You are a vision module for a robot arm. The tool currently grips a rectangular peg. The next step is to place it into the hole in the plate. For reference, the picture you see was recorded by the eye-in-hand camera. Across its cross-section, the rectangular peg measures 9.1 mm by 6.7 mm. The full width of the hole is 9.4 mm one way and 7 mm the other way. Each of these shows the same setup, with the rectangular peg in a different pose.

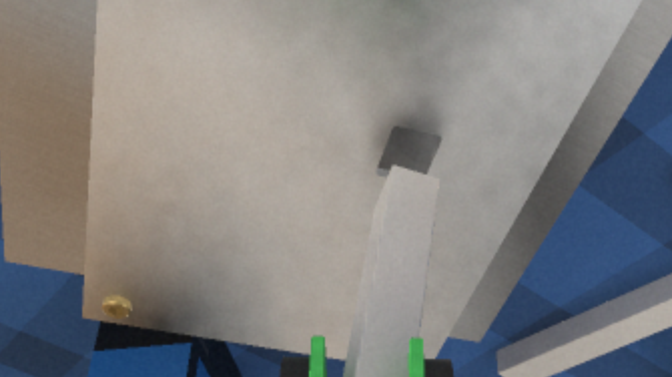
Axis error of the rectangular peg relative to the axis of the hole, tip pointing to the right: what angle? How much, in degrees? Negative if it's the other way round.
+7

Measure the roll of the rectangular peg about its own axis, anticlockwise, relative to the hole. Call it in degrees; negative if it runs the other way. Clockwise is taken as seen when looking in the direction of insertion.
0

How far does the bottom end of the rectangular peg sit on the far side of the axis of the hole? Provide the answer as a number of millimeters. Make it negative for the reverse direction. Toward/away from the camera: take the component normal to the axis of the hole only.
+2.1

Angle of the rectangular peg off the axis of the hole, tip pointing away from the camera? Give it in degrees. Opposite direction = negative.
+1

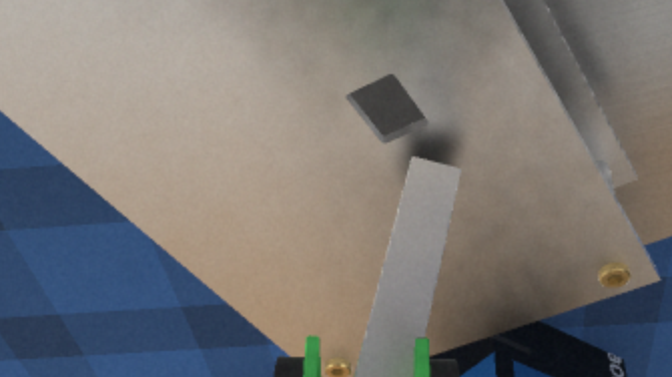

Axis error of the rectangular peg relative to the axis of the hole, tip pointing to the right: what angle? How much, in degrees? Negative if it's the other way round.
+12

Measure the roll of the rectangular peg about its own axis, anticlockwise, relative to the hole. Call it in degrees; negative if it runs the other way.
-40

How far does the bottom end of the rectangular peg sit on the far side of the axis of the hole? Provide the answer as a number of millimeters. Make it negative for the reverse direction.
+11.0

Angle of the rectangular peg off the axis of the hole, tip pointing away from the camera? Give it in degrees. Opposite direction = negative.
-3

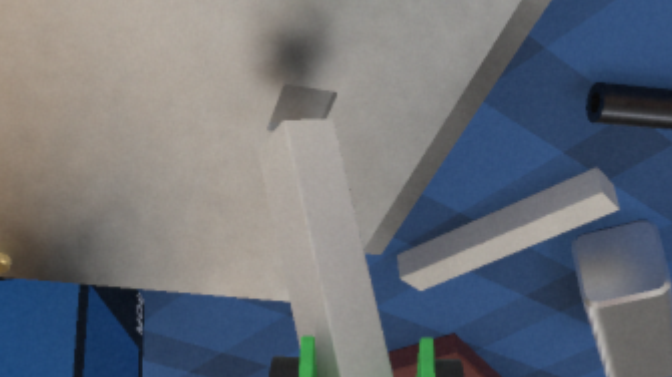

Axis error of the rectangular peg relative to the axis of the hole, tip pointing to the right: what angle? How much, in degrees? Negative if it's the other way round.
-9

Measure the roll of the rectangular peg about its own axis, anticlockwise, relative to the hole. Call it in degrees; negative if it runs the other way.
-5

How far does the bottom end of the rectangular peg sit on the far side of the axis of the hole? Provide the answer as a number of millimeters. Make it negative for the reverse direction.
-3.3

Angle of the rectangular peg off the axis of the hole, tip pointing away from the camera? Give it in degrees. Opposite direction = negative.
-17

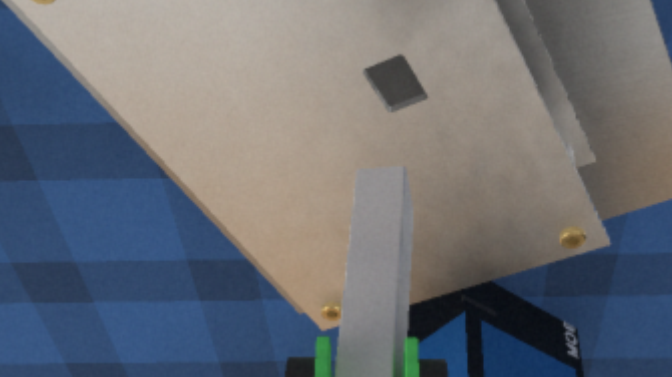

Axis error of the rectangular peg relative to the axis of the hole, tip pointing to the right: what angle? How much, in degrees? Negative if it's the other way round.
+2

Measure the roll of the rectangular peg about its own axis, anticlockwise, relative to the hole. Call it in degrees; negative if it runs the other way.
-19

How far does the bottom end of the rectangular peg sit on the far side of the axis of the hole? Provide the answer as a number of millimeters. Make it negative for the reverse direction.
-2.0

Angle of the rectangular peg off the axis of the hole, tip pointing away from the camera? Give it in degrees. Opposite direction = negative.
0

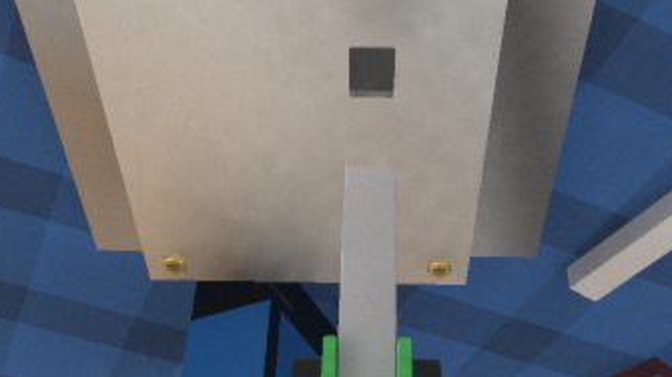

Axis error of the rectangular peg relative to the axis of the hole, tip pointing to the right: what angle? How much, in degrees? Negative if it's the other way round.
0

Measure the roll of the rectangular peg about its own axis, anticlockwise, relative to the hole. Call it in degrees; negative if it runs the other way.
0

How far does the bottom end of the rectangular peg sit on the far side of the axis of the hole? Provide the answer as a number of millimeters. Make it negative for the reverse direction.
0.0

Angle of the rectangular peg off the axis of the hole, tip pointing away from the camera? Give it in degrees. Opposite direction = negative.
0

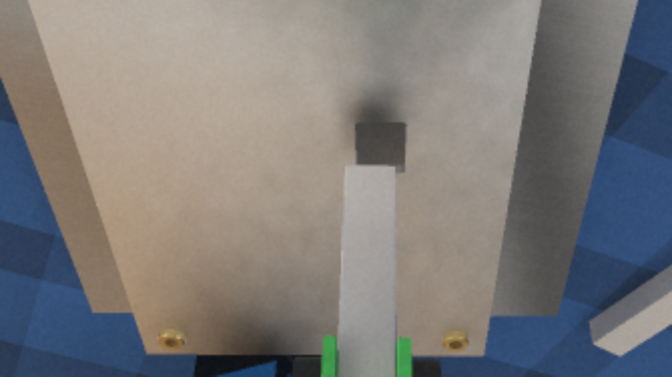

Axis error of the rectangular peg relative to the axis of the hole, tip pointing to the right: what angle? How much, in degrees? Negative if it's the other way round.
0

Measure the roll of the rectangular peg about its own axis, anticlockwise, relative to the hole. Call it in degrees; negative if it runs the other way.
-1

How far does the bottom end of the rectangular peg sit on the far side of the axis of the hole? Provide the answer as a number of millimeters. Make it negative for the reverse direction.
+1.2

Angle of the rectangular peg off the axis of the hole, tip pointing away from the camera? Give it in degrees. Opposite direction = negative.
0

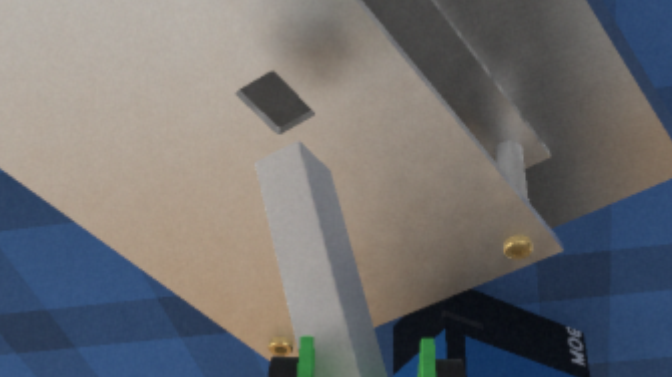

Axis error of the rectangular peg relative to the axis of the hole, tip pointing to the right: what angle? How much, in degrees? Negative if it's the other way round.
-16

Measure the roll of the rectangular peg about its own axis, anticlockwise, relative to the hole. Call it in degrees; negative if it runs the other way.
-9

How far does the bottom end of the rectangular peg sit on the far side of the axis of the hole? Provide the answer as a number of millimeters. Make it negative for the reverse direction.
-1.0

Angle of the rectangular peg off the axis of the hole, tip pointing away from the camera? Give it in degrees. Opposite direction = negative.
-8

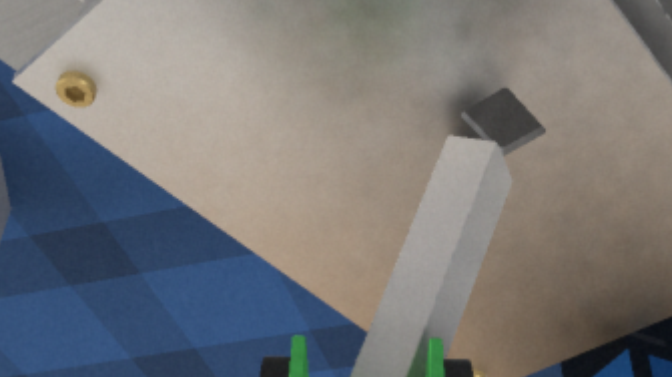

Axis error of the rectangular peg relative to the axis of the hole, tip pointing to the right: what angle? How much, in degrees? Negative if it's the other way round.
+24

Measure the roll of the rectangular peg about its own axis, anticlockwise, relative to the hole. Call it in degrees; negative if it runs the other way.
-23

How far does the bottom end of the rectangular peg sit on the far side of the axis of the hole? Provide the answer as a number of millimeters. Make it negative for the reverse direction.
+2.0

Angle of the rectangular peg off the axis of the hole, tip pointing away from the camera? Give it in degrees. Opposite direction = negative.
-16
